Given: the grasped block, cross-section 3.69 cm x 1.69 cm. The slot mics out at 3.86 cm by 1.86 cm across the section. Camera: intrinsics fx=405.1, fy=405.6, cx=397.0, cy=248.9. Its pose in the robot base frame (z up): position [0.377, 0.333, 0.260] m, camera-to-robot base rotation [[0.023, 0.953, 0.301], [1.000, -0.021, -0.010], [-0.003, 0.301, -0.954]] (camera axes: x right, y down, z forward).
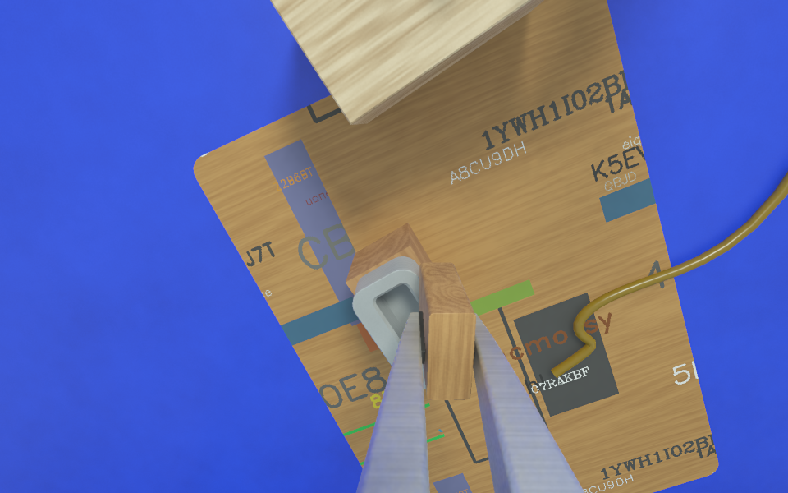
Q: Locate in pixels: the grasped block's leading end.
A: [435, 297]

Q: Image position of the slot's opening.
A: [408, 322]

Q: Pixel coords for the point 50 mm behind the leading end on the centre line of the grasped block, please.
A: [449, 352]

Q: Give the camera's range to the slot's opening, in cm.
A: 21.1 cm

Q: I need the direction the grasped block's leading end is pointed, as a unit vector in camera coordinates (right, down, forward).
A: [-0.01, -0.30, 0.95]

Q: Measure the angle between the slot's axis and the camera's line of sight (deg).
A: 28°

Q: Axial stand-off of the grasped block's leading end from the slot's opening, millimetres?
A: 1.6 mm

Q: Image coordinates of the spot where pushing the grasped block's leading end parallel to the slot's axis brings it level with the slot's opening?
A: [435, 296]

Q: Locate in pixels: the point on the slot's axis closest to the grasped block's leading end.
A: [408, 323]

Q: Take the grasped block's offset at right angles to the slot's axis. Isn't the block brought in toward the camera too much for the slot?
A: Yes

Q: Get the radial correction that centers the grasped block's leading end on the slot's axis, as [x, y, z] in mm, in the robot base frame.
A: [14.2, -13.7, 0.0]

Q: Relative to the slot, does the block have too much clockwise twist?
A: Yes.

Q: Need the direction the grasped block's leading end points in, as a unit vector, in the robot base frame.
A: [0.00, -0.01, -1.00]

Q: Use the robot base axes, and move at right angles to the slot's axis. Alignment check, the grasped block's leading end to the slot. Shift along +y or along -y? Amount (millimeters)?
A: -y, 13.7 mm

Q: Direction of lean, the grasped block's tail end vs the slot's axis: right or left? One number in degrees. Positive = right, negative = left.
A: 1
